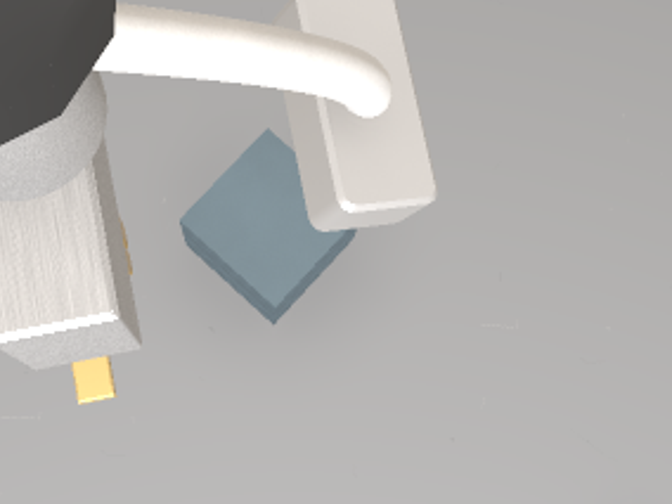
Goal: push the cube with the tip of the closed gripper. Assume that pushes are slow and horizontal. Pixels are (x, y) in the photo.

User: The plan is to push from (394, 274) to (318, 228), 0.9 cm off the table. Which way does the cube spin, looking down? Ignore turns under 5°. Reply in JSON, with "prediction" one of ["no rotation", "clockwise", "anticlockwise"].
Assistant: {"prediction": "anticlockwise"}
